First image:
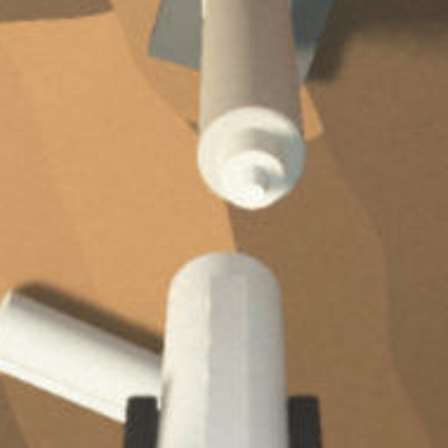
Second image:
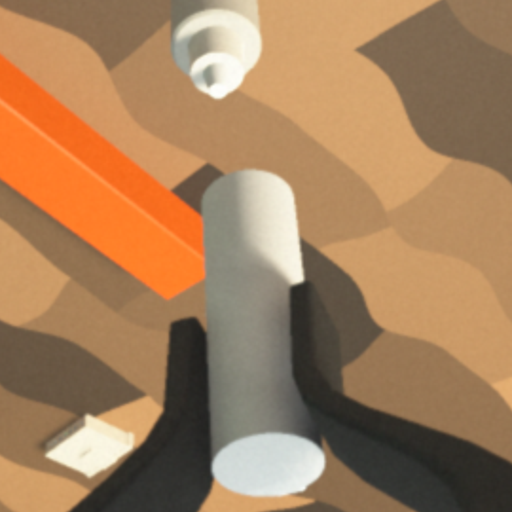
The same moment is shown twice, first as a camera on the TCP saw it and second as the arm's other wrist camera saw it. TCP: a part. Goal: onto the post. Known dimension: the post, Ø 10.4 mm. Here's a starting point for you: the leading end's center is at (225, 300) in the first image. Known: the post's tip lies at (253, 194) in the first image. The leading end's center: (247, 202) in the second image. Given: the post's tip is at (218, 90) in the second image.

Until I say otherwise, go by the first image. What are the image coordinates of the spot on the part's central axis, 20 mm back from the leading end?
(223, 388)

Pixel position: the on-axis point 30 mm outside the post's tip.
(256, 300)

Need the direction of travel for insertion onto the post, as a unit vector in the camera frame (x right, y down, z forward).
[0.00, -0.52, 0.85]

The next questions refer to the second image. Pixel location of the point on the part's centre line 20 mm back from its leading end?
(255, 298)

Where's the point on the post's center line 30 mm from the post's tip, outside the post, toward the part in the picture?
(224, 211)

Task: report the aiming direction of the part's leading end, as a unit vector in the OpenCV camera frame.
[-0.06, -0.72, 0.70]

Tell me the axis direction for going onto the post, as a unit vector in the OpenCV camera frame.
[-0.05, -0.72, 0.69]

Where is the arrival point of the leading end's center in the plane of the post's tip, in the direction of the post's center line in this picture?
(239, 82)

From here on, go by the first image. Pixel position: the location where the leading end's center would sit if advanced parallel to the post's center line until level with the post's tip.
(225, 195)

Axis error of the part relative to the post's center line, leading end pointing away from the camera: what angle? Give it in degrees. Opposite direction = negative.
0

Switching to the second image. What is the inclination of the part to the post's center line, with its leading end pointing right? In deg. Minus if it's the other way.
0
